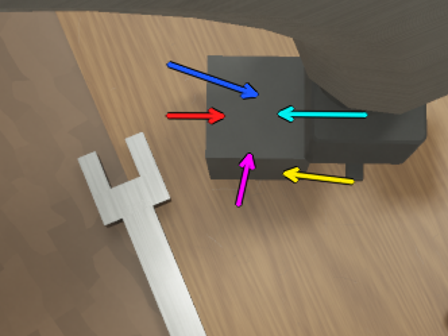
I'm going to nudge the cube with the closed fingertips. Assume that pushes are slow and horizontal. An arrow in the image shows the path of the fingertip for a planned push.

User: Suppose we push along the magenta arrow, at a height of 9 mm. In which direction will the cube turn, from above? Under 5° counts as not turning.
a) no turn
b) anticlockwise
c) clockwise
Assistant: a
